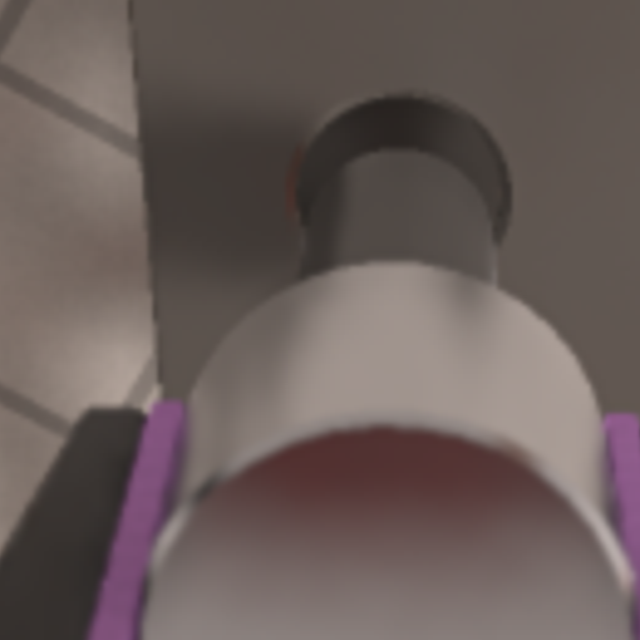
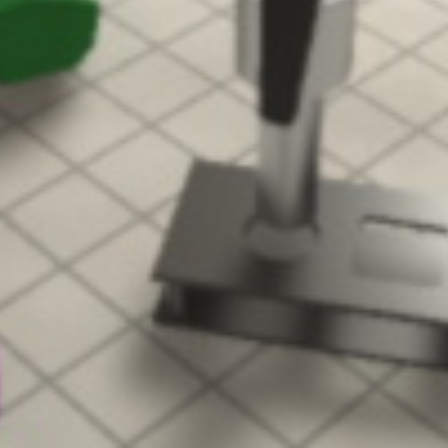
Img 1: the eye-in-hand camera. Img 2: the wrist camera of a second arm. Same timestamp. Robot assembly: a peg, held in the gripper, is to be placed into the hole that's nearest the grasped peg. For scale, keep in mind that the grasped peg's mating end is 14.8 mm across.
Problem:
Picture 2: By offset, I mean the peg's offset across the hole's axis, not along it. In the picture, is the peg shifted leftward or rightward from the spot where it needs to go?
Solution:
It's shifted rightward.
